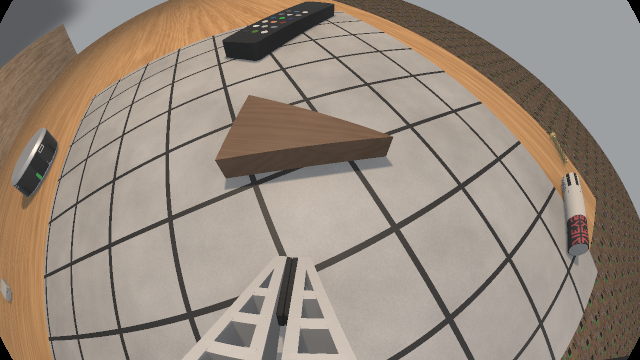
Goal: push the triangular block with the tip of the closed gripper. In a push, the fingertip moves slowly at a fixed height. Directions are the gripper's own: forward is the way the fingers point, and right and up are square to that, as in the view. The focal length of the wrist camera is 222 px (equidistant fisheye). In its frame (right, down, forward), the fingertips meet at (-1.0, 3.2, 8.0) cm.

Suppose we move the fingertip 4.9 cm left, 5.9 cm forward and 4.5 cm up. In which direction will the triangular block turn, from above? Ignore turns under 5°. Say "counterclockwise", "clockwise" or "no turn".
clockwise
